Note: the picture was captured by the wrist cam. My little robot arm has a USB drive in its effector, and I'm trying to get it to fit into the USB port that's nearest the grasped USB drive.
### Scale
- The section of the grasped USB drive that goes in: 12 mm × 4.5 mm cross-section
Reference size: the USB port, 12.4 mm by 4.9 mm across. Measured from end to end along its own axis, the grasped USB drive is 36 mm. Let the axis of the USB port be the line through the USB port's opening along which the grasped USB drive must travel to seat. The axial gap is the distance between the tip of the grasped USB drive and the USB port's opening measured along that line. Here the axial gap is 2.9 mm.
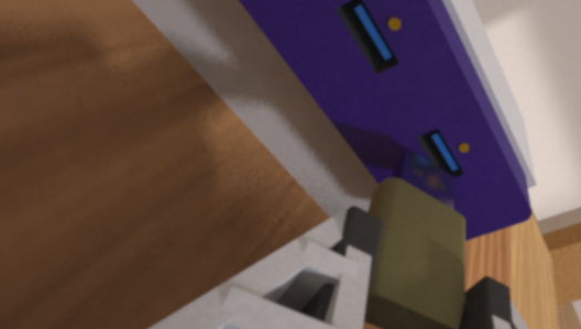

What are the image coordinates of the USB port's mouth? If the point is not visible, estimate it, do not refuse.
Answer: (441, 156)
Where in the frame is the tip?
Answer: (425, 169)
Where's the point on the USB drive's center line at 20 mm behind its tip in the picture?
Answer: (416, 238)
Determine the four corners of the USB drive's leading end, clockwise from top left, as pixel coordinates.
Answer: (407, 146), (455, 177), (443, 190), (395, 161)
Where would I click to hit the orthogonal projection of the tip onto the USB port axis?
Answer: (440, 164)
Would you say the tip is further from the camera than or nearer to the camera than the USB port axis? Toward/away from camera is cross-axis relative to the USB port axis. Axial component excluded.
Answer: further
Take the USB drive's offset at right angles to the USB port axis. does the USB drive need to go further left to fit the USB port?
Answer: no
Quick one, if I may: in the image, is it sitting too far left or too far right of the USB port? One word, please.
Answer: left
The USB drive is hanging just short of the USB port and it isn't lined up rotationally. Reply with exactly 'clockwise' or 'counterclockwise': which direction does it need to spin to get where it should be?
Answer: clockwise
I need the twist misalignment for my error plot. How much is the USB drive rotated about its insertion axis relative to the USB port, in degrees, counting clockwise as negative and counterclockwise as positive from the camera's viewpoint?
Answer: 27°
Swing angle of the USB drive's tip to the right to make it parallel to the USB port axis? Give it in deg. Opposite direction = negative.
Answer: 0
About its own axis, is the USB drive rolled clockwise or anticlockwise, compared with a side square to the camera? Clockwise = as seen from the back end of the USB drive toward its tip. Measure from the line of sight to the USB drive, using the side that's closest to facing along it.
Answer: clockwise
